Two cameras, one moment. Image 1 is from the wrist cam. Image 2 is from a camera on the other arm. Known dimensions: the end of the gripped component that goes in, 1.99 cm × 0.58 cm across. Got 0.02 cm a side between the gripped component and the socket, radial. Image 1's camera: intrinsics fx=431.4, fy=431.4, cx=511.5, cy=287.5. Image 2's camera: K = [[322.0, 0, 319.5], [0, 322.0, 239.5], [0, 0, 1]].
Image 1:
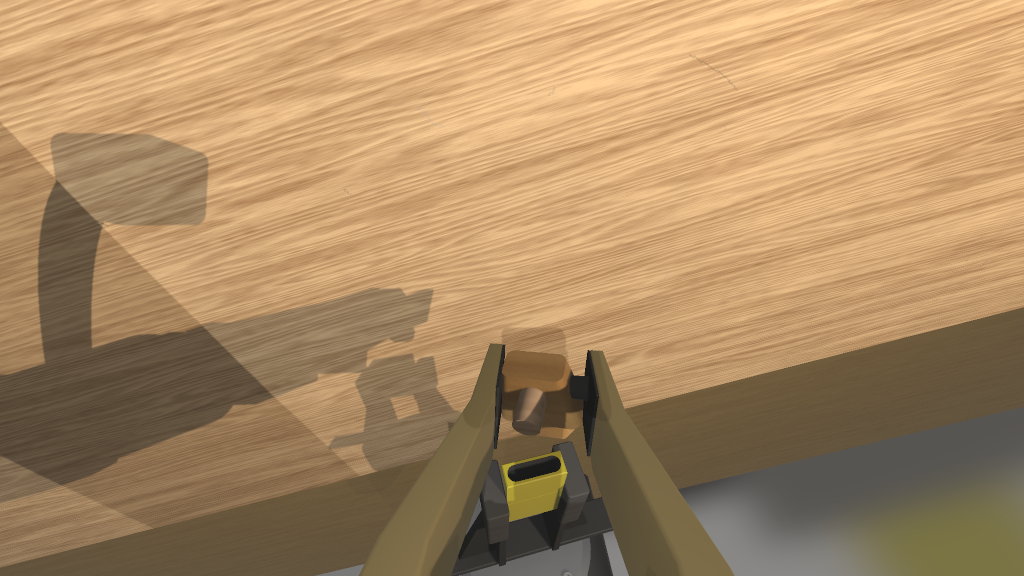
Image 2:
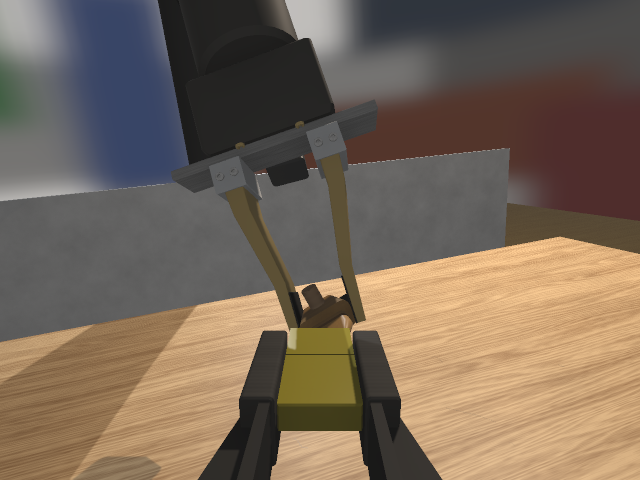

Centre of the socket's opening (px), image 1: [534, 468]
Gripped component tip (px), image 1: [548, 431]
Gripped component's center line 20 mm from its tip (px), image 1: [541, 401]
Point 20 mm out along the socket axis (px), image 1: [537, 445]
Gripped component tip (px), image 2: [335, 338]
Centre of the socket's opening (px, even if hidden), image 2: [320, 337]
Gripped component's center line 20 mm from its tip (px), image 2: [327, 321]
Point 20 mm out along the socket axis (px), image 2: [320, 314]
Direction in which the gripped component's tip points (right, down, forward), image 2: [0.17, 0.11, -0.98]
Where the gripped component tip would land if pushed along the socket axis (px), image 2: [337, 353]
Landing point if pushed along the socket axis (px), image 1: [546, 445]
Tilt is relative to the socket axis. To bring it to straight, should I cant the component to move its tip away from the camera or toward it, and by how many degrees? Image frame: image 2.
Tip away from the camera, 6°
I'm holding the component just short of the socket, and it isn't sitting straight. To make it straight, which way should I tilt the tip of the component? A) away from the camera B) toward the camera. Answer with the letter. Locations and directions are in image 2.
A
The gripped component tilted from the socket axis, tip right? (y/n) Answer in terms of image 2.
Yes
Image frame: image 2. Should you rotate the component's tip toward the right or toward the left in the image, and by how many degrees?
Toward the left, 10°
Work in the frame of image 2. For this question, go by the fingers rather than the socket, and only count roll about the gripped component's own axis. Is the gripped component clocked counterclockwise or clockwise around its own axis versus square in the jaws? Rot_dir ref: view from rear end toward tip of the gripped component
Clockwise
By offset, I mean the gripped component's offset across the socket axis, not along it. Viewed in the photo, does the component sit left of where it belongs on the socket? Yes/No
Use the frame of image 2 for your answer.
No
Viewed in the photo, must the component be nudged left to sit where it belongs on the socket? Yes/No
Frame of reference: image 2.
Yes
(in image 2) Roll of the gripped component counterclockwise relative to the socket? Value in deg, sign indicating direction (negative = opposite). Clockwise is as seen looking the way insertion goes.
-28
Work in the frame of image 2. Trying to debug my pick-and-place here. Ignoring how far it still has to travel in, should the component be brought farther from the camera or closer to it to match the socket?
Closer
